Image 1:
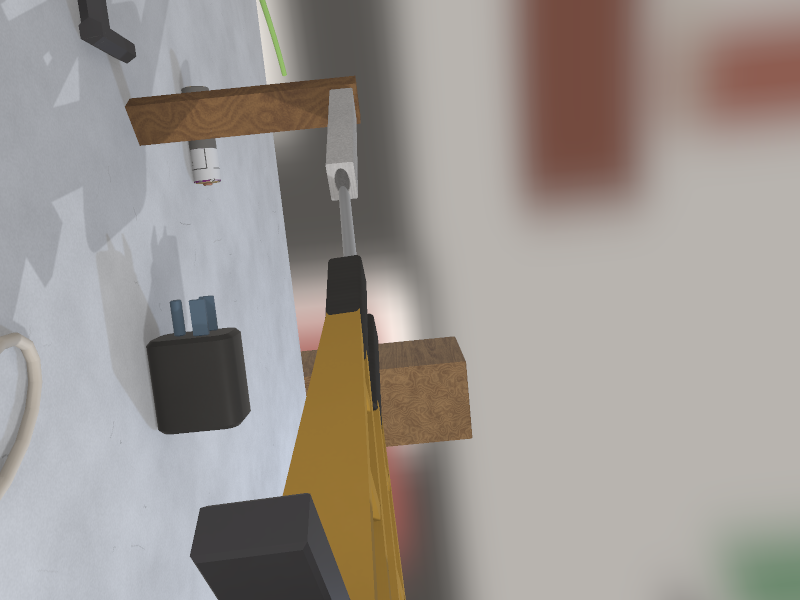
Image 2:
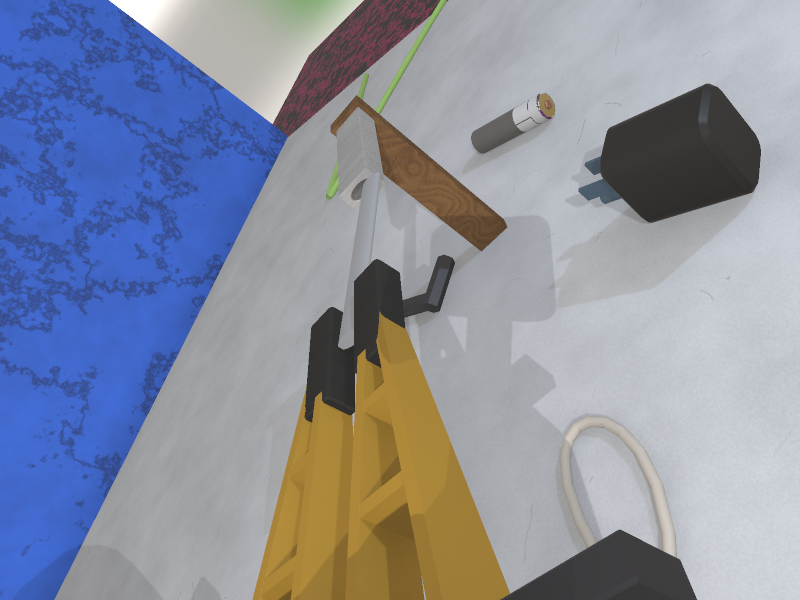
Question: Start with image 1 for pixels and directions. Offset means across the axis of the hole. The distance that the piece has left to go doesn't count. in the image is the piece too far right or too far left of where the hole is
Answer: too far right
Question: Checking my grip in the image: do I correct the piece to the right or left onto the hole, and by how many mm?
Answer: Left, 0.9 mm
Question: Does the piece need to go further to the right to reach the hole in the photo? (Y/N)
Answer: N
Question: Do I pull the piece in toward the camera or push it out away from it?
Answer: Pull it in toward the camera, 5.2 mm.
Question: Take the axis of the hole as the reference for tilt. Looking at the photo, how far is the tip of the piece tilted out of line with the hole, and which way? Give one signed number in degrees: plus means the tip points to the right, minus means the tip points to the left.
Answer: -2°
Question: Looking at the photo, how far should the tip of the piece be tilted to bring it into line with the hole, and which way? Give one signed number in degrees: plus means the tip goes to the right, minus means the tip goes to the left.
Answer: 2°
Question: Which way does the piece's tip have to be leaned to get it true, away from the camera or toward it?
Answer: Toward
